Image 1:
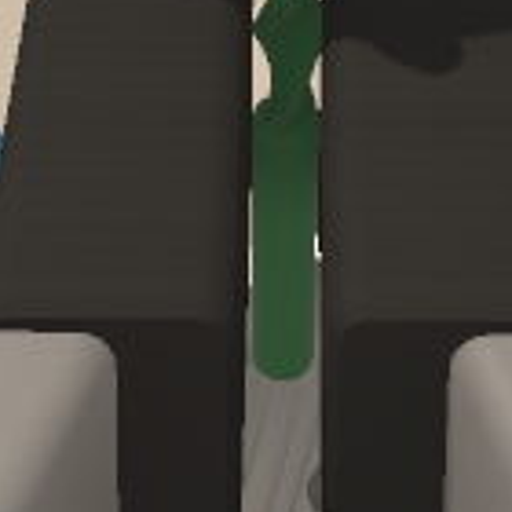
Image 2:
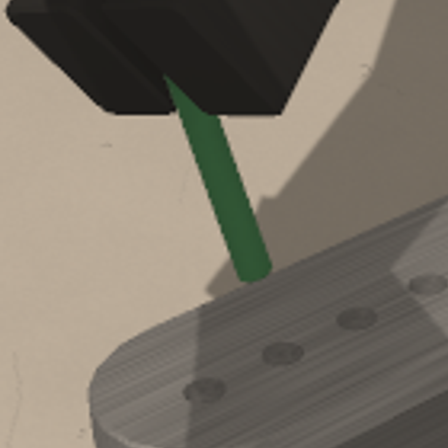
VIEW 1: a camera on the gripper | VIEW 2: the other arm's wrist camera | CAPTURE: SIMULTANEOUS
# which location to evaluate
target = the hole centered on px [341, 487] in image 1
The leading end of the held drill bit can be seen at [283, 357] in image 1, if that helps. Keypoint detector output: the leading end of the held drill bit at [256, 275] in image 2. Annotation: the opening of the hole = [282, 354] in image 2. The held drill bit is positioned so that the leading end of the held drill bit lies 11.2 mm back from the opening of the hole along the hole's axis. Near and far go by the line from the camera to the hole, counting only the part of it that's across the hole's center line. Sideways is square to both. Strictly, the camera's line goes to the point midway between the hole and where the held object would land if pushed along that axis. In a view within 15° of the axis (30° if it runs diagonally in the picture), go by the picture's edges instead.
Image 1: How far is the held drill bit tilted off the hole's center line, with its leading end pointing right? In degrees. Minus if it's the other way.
-15

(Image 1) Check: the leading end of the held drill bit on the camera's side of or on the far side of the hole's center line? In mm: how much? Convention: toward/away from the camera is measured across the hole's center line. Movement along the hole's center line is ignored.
3.3 mm to the far side

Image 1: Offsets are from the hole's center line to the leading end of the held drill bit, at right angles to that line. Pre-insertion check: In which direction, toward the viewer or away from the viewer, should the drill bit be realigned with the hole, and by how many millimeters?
Toward the viewer, 3.3 mm

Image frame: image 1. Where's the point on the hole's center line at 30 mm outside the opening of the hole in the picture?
[206, 253]

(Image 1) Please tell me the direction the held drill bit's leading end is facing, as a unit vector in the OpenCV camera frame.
[-0.04, 0.61, 0.79]

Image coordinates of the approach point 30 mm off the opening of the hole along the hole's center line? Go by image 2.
[255, 88]

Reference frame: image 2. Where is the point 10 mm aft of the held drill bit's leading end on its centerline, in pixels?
[223, 184]

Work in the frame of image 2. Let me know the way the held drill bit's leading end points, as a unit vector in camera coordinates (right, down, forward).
[0.32, 0.92, 0.21]

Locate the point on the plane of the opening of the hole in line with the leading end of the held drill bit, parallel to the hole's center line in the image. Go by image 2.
[266, 372]

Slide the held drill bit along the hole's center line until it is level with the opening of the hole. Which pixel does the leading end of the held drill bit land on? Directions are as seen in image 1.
[329, 439]
